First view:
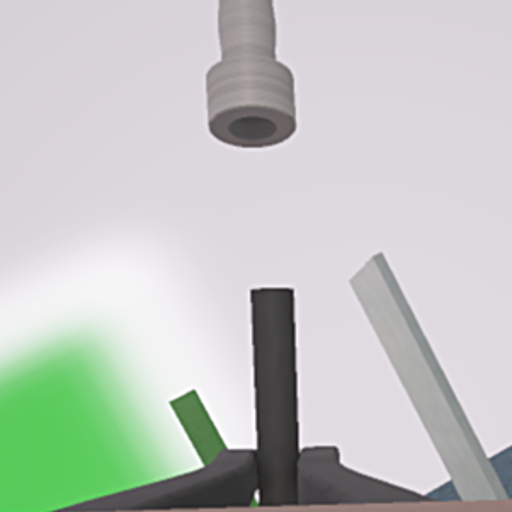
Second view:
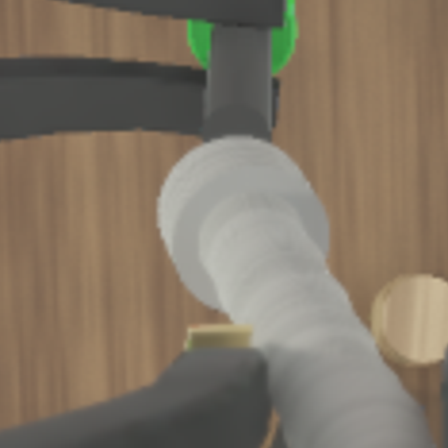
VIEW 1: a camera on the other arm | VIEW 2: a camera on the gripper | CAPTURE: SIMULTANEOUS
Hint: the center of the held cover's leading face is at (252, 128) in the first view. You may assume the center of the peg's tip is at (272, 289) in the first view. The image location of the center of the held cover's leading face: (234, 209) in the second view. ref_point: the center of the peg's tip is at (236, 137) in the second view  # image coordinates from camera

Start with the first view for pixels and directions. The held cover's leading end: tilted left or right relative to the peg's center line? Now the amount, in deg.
right, 1.0 deg

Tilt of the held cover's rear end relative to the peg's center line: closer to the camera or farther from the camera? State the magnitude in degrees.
farther, 11.9 deg

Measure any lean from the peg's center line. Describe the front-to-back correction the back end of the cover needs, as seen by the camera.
Leaning toward the camera

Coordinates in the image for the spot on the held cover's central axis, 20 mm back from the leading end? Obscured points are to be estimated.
(246, 25)

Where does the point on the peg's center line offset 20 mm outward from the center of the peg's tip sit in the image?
(268, 179)

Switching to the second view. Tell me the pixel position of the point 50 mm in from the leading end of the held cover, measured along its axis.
(348, 421)

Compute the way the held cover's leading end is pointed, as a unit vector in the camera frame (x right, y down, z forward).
[-0.35, -0.44, 0.83]

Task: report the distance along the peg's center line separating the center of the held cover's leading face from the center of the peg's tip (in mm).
29.0 mm

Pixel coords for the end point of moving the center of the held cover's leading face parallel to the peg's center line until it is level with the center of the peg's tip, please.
(238, 117)

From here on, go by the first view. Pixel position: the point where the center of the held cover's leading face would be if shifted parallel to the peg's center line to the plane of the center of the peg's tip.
(258, 289)
